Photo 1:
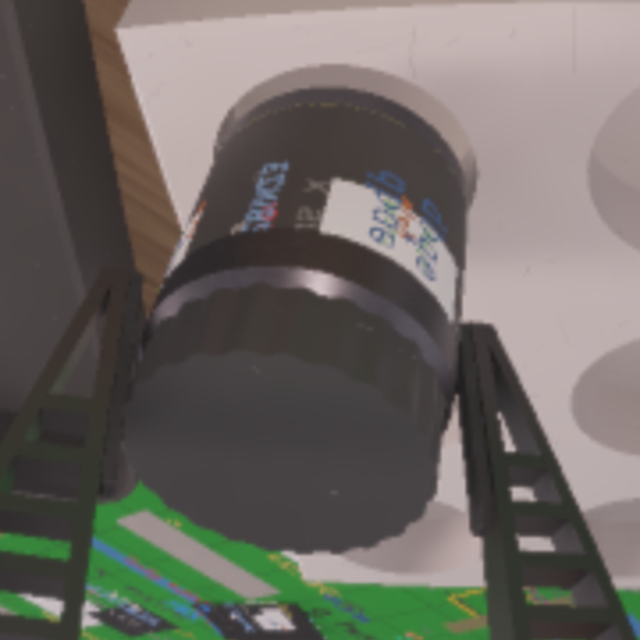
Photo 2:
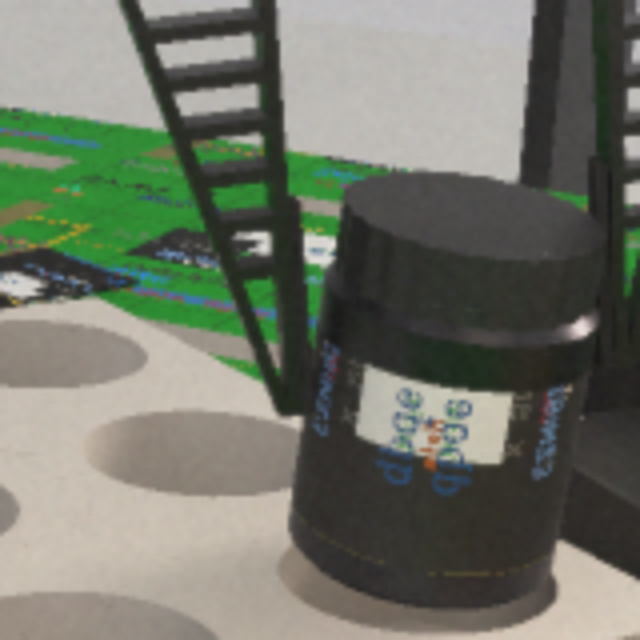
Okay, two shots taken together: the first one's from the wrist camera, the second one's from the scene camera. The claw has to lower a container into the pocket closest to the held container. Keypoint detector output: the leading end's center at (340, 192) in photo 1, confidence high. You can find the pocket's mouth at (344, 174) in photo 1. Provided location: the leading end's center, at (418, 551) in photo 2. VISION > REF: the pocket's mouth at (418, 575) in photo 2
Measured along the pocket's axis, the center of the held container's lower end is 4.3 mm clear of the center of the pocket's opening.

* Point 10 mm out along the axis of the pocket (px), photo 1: (338, 211)
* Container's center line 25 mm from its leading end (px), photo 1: (318, 284)
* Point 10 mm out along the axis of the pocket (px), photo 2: (422, 521)
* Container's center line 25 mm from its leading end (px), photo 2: (440, 419)
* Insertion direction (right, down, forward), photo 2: [-0.06, 0.96, 0.27]
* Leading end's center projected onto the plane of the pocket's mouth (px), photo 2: (416, 574)
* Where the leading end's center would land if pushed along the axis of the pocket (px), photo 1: (343, 177)
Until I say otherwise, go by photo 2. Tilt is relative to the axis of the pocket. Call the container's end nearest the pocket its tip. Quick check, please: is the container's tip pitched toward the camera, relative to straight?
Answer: No
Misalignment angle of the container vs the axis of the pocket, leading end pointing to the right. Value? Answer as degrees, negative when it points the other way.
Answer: -4
